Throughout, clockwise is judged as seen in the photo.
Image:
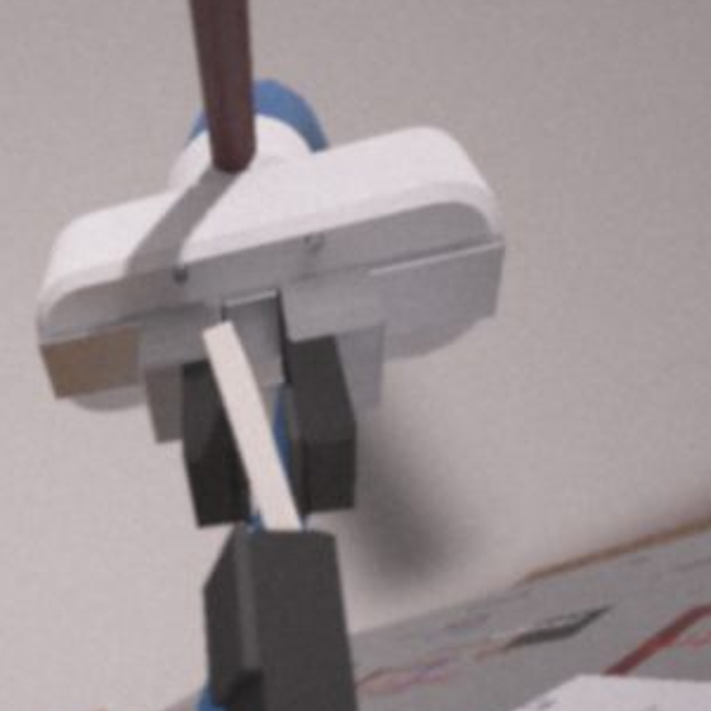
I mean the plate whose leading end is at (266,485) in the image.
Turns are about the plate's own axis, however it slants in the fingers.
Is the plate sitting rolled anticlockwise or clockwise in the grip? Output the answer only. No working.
anticlockwise

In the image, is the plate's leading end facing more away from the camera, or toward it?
toward

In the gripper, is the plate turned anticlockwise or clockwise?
anticlockwise
